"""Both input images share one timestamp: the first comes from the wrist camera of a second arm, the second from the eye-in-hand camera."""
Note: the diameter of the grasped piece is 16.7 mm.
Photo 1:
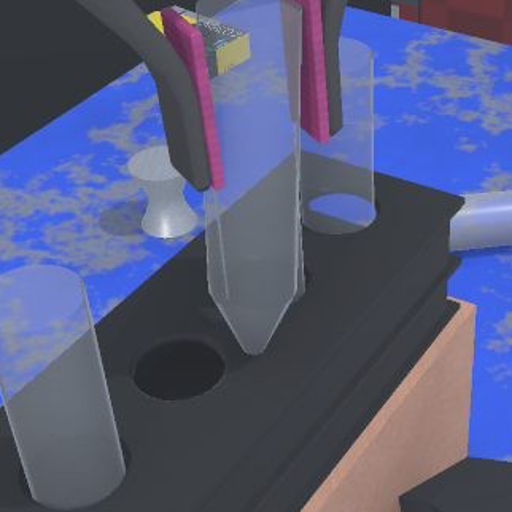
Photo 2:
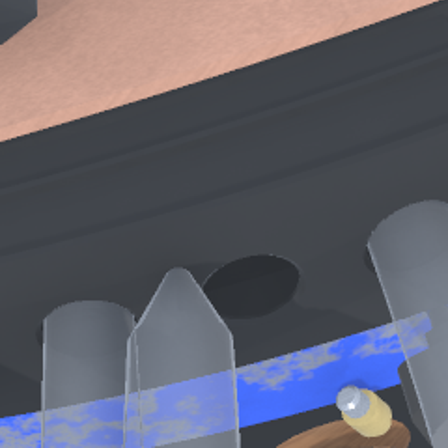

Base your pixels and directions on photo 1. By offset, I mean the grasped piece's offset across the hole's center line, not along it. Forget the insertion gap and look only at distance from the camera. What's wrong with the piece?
Too far from the camera.

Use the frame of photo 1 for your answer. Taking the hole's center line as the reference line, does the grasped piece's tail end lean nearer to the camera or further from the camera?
Further

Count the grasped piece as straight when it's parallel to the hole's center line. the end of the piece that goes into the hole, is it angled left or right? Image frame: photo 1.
left

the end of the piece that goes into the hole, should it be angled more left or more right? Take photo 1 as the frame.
right
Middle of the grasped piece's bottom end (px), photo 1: (253, 348)
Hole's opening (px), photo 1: (178, 365)
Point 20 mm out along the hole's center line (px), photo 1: (165, 284)
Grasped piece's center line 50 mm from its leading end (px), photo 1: (250, 117)
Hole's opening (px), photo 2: (252, 292)
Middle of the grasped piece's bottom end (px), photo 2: (178, 275)
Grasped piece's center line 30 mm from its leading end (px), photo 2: (181, 425)
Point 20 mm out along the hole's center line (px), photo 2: (270, 385)
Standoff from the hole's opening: 0.3 mm
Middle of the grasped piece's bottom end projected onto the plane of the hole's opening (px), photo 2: (178, 274)
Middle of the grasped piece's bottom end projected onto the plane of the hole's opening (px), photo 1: (253, 349)
